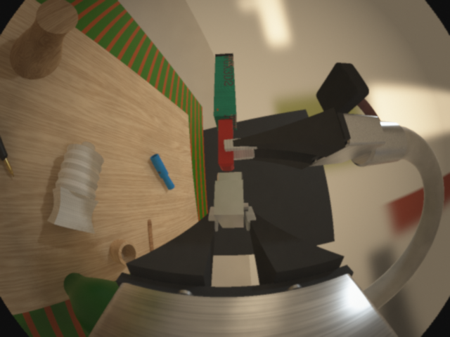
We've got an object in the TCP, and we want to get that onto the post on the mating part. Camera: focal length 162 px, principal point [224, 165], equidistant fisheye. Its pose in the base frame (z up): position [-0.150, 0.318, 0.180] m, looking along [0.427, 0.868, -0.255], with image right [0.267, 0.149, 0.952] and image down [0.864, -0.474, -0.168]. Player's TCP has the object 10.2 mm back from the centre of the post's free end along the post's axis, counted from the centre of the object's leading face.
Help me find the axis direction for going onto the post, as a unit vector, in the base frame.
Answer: [-0.76, 0.64, 0.10]

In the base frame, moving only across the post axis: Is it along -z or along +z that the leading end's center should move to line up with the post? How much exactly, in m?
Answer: -z, 0.0035 m

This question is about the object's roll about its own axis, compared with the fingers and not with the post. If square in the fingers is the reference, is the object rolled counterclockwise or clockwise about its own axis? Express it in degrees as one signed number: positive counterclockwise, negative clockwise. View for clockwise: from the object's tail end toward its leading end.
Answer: 6

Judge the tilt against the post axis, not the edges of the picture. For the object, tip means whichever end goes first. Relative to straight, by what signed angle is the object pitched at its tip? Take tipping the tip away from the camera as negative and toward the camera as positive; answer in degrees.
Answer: -20°

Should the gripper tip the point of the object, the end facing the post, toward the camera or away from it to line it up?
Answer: Toward the camera

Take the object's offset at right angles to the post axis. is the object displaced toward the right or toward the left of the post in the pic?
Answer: toward the right

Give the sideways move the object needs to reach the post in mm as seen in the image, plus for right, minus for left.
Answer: -3.3 mm

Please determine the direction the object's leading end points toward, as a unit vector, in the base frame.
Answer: [-0.51, 0.86, 0.03]

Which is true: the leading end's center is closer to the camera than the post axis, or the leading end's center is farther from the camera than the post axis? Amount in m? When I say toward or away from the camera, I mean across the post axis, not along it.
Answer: Unclear from this view: probably between 0.0140 m closer and 0.0040 m farther. I'd look again from closer, or from another side.
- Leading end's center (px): [231, 181]
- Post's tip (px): [226, 168]
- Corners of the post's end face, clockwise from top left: [221, 166], [230, 166], [231, 170], [223, 170]
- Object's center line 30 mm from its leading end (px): [231, 218]
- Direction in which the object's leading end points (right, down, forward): [0.02, -0.85, 0.52]
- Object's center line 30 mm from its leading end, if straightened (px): [231, 219]
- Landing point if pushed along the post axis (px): [231, 168]
